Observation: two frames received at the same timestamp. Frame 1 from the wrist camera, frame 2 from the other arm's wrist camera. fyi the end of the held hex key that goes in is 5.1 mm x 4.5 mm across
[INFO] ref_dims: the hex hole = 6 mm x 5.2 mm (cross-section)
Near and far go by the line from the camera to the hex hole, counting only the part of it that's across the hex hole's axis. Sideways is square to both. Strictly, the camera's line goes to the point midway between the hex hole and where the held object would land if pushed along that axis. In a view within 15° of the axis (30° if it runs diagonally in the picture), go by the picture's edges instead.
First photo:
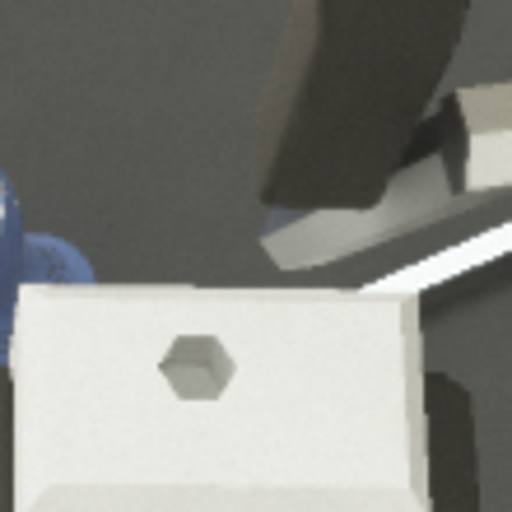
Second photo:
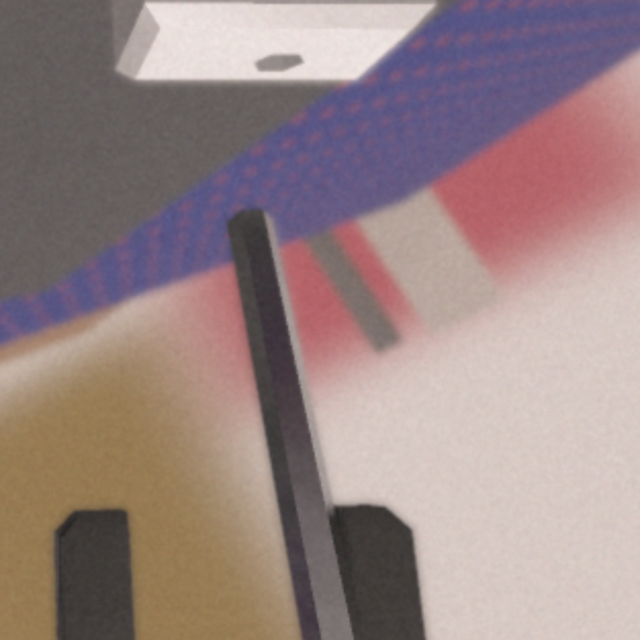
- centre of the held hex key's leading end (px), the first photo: (295, 235)
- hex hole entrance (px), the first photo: (197, 367)
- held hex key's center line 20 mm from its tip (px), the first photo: (364, 203)
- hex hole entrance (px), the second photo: (278, 62)
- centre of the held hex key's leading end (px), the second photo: (248, 218)
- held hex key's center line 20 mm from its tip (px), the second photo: (282, 387)
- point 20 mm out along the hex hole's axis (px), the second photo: (295, 235)
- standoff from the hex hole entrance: 17.5 mm
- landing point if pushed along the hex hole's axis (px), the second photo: (236, 70)
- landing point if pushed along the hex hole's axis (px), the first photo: (252, 337)
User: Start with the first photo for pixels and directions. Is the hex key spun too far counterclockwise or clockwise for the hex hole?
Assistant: Counterclockwise
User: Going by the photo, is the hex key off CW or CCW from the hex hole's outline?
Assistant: It's off 9.0° CCW.
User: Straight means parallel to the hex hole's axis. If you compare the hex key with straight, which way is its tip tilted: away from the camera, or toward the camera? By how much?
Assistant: Away from the camera, 18.6 degrees
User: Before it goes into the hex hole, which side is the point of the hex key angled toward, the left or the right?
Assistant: It's angled toward the left.
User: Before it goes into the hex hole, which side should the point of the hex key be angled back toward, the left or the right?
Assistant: It should be angled back toward the right.
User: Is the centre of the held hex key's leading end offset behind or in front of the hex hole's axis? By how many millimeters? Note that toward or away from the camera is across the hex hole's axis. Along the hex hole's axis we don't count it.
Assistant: 3.8 mm behind
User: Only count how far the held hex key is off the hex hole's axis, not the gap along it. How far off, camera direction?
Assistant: 3.8 mm too far from the camera.
